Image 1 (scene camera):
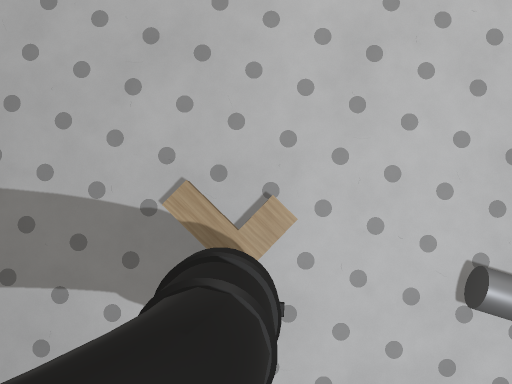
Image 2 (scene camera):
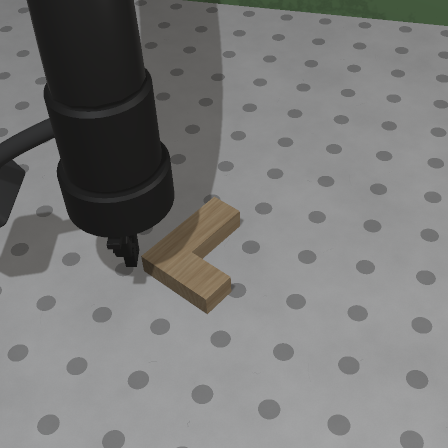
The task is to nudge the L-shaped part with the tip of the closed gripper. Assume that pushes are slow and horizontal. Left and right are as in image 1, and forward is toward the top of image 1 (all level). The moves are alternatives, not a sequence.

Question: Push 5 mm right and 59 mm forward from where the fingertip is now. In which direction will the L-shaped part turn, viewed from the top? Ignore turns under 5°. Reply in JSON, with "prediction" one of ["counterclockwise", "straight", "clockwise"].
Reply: {"prediction": "counterclockwise"}

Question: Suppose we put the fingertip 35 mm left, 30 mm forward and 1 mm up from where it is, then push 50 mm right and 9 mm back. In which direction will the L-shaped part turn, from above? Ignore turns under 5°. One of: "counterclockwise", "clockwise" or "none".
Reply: counterclockwise

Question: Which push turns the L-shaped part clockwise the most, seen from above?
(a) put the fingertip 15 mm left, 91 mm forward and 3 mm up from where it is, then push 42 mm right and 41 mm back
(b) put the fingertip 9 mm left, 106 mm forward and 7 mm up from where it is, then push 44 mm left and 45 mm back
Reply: (a)

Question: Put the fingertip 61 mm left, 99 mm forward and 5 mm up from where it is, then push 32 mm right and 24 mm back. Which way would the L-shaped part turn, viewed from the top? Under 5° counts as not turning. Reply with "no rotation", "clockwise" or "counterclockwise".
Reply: no rotation

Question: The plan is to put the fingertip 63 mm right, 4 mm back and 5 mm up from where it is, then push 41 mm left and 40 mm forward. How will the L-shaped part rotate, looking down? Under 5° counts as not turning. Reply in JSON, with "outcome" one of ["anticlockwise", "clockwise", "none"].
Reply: {"outcome": "none"}

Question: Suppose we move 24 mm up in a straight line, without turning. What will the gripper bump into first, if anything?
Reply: Nothing
